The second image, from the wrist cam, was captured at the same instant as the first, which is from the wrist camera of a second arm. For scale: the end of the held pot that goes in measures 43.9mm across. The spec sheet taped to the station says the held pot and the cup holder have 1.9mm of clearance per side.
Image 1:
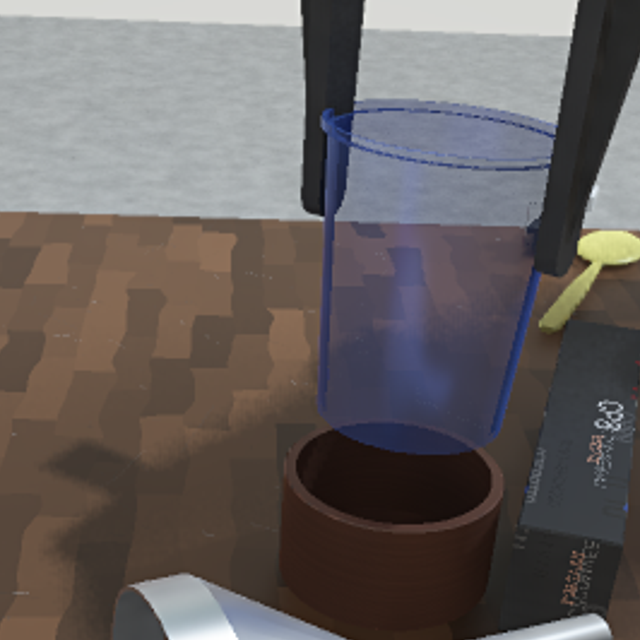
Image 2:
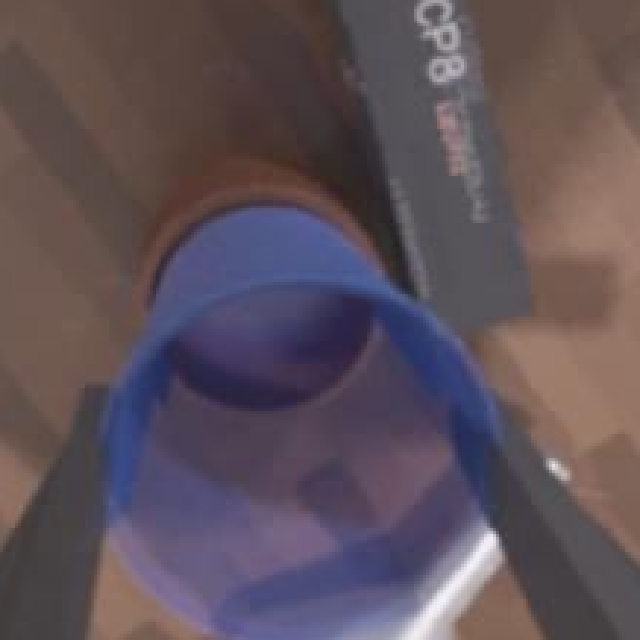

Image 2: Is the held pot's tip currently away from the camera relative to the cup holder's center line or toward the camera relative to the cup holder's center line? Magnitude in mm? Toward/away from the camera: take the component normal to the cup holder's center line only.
4 mm toward
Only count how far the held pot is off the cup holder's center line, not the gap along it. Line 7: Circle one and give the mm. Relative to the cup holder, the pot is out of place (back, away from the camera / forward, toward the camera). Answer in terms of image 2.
Forward, toward the camera, 4 mm
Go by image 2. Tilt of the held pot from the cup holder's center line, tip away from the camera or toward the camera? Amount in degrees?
4° away
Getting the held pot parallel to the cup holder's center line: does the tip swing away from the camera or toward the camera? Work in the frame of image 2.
Toward
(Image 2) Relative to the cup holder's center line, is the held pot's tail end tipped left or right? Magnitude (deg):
1° right
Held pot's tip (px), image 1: (408, 412)
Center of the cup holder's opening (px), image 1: (393, 469)
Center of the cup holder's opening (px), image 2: (261, 309)
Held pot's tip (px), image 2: (267, 316)
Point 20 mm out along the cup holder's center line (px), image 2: (267, 347)
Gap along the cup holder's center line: 14 mm
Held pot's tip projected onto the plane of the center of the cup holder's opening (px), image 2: (262, 291)
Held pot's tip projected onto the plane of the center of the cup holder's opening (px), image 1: (402, 463)
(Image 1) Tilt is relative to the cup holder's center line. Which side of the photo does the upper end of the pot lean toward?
The right.
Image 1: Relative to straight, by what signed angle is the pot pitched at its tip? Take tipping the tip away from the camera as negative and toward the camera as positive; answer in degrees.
+3°
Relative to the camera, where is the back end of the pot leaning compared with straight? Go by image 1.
Away from the camera
